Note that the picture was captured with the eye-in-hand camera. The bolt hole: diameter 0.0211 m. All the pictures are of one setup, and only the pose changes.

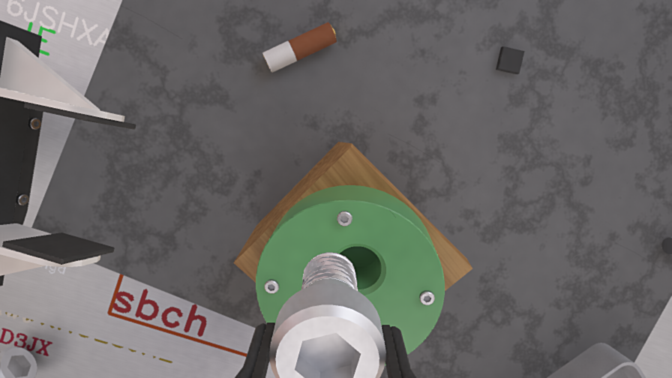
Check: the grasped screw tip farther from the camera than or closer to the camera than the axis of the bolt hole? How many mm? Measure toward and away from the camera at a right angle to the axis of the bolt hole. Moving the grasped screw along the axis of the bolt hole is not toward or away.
closer, 8.6 mm
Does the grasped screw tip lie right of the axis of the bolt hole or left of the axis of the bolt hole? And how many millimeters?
left, 10.9 mm
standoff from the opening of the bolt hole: 24.0 mm

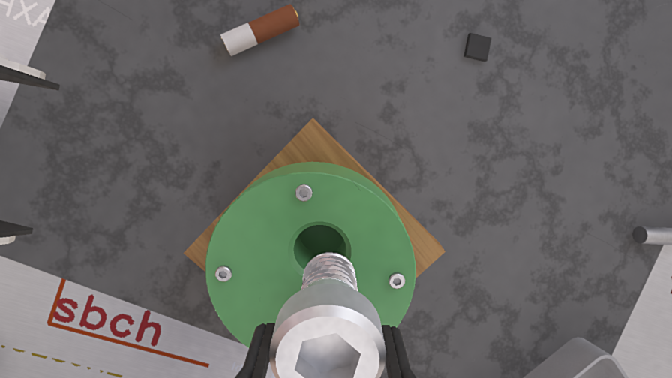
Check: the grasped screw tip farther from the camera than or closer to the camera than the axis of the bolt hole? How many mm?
farther, 5.4 mm
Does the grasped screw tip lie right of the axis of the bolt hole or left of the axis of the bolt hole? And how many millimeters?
right, 4.6 mm
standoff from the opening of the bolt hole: 9.0 mm

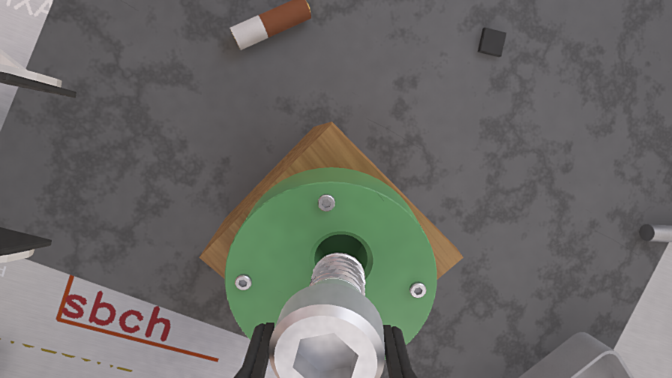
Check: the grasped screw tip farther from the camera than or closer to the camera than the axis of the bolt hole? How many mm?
farther, 2.7 mm
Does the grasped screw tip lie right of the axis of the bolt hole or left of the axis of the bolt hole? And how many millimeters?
left, 0.8 mm
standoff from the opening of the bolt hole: 6.9 mm

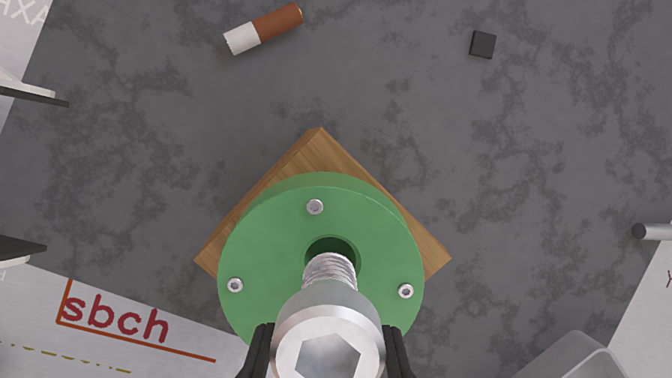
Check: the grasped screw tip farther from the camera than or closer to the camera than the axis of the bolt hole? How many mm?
0.0 mm
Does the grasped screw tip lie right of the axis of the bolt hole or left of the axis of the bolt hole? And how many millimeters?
0.0 mm
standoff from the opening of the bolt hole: 10.1 mm

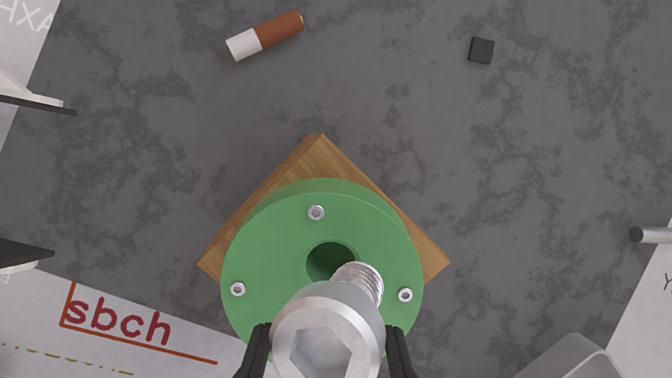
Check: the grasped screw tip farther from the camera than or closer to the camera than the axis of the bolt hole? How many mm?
farther, 0.8 mm
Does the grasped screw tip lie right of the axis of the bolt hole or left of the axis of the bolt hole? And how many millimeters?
right, 10.4 mm
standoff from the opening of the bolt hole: 14.1 mm

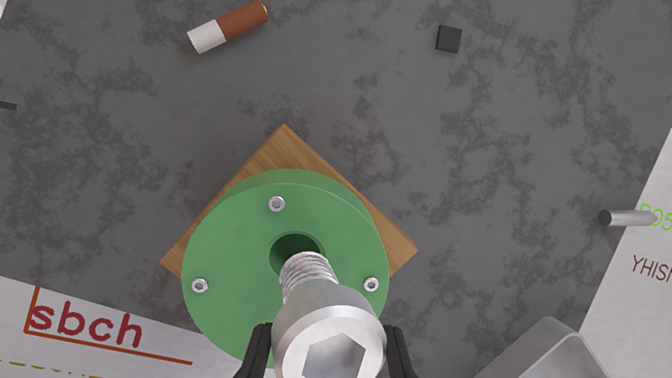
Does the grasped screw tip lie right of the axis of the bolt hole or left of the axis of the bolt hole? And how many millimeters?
right, 4.6 mm
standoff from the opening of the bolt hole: 11.9 mm
